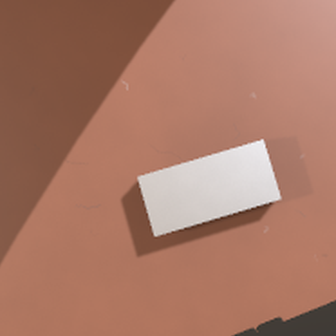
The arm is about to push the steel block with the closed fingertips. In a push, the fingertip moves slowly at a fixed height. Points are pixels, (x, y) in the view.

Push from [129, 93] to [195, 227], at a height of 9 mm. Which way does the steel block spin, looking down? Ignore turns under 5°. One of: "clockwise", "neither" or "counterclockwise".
counterclockwise
